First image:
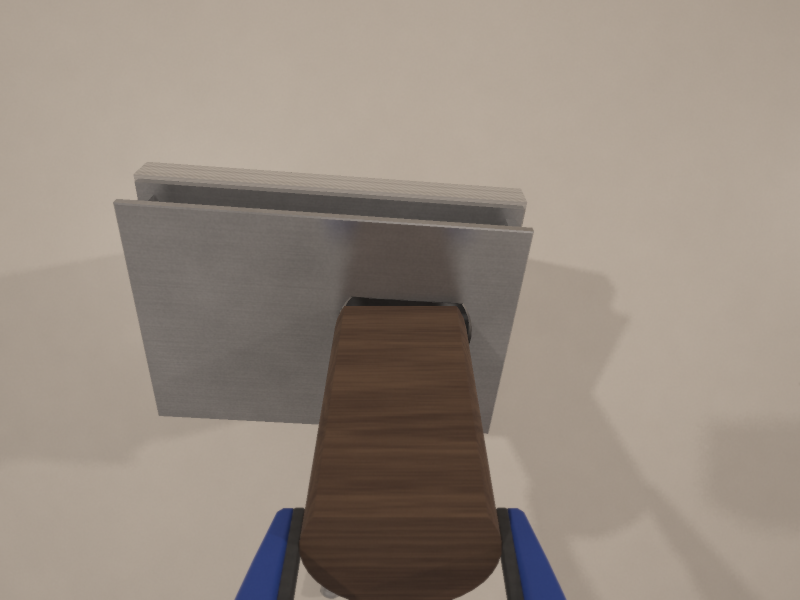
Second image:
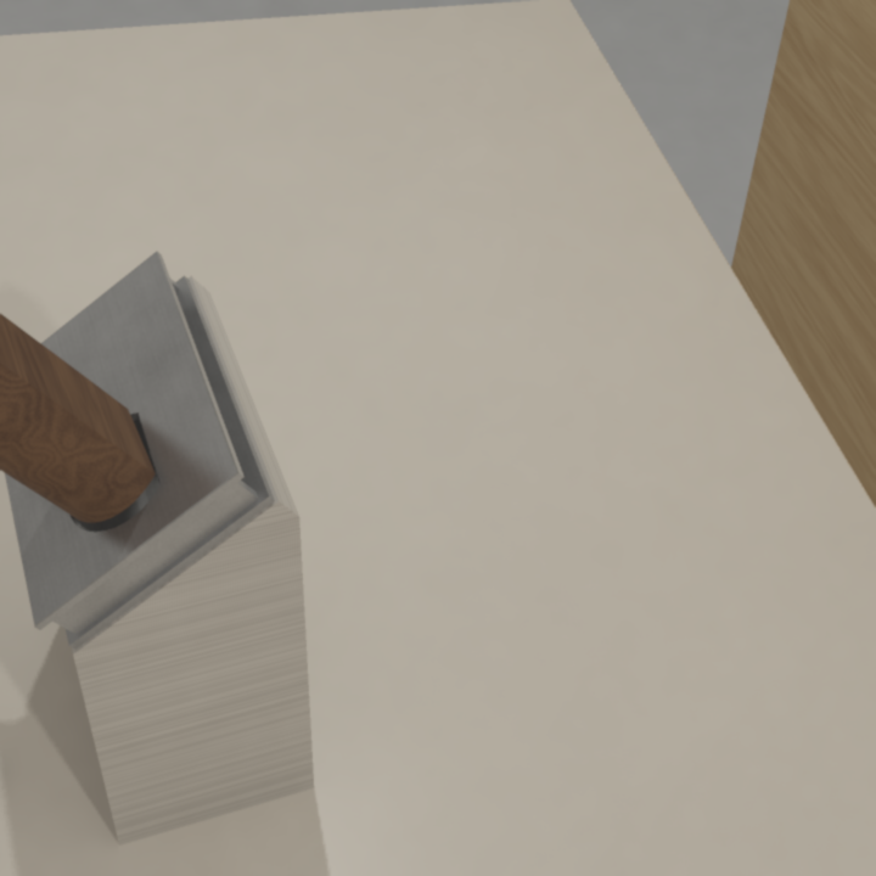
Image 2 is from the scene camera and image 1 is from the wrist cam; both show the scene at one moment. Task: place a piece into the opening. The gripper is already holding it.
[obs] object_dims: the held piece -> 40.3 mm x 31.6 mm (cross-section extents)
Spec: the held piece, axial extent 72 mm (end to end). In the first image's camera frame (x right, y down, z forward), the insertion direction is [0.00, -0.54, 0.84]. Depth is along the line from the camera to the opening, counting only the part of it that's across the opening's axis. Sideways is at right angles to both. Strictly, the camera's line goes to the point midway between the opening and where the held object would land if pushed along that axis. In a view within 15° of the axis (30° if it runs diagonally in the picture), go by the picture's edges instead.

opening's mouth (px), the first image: (404, 333)
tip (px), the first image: (400, 337)
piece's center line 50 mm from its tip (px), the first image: (400, 466)
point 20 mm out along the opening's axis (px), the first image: (404, 375)
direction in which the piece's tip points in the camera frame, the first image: [0.00, -0.54, 0.84]
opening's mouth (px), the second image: (118, 470)
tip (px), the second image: (113, 463)
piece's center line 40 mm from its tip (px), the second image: (20, 398)
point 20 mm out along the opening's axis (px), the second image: (74, 439)
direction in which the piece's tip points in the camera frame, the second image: [0.50, 0.48, 0.72]
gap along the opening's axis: 2.6 mm
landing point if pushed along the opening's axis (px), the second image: (119, 467)
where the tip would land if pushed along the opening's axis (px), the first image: (400, 332)

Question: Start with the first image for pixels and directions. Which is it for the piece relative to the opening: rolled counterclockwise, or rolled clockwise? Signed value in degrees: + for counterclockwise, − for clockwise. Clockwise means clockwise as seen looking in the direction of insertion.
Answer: 4.3

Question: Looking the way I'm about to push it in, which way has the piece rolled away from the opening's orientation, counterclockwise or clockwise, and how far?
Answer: Counterclockwise, 4.3°.

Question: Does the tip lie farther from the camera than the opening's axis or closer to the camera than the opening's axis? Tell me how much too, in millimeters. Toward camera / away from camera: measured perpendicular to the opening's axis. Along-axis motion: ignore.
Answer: closer, 0.4 mm

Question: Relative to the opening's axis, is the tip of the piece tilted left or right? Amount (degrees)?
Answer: 0.0 degrees

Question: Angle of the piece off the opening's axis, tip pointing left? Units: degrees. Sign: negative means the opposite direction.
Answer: 0.0
